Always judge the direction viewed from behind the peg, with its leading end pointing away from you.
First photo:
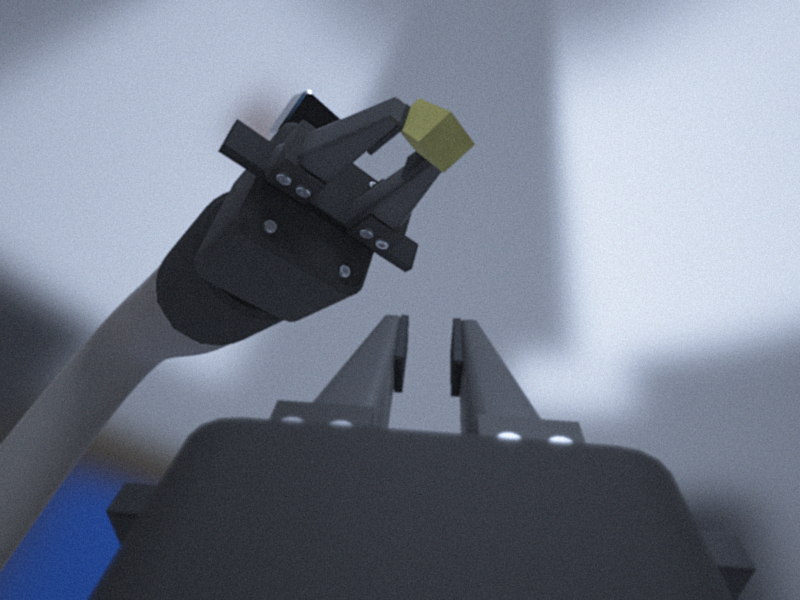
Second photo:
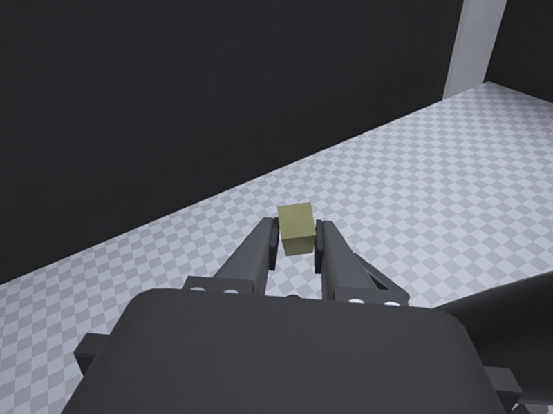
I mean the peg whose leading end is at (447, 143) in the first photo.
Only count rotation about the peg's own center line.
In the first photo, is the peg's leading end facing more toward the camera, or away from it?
toward
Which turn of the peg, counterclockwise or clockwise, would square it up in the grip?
clockwise
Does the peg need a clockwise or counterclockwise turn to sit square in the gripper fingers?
clockwise
